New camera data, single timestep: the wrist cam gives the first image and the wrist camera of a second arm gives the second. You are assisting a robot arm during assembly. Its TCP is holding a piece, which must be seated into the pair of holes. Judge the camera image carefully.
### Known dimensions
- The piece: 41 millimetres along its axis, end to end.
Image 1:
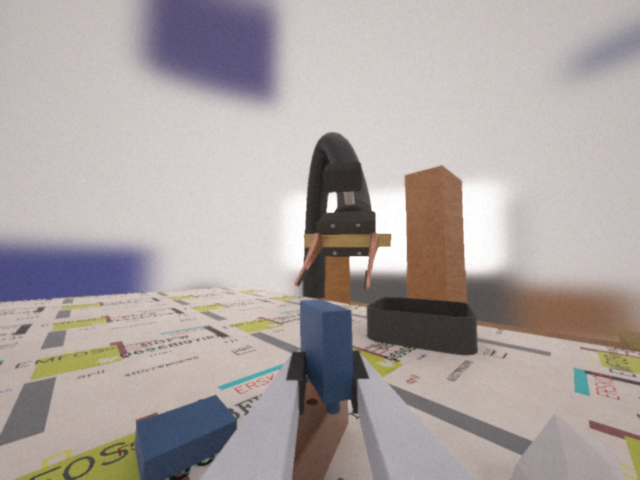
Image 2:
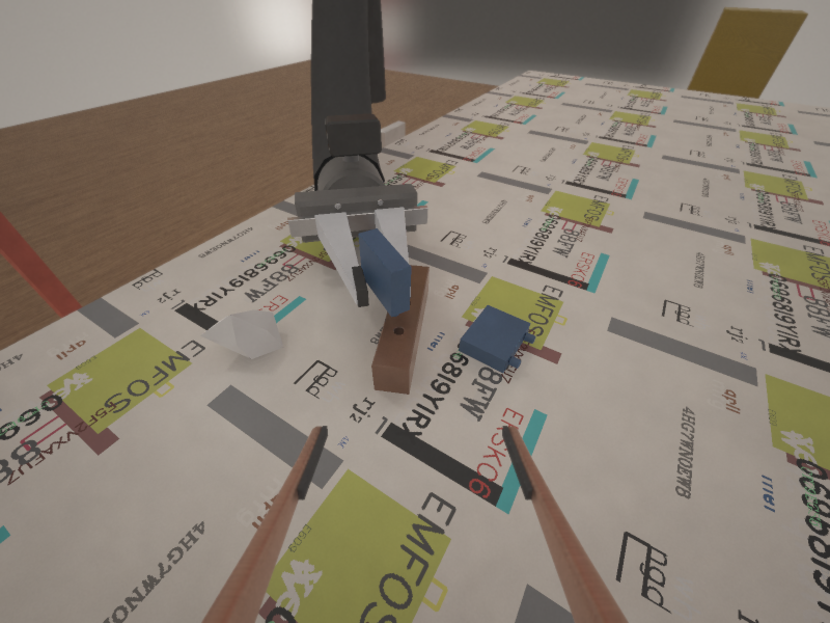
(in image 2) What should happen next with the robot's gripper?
Tilt the piece's tail end 2 degrees further from the camera, pivoting on its lower end. Roll it 39 degrees clockwise, as seen from its tail end. Move the piece 11.0 mm to the right and 3.1 mm nearer to the camera. Then slide it straight in.
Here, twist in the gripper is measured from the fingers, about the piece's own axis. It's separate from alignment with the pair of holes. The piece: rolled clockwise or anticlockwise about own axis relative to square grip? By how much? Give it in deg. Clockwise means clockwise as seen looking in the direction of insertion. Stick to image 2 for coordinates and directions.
Anticlockwise, 16 degrees
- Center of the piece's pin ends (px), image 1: (323, 395)
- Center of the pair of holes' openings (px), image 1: (301, 415)
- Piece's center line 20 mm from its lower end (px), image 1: (322, 350)
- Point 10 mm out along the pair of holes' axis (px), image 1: (301, 393)
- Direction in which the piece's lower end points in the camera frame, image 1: [0.02, 0.99, -0.11]
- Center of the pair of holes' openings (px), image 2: (402, 316)
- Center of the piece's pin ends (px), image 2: (384, 301)
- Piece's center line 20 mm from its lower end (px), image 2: (384, 277)
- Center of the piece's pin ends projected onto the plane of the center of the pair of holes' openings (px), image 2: (385, 313)
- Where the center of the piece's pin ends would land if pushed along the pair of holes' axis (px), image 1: (323, 422)
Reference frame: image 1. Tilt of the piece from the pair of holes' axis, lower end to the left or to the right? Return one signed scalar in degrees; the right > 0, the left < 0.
1
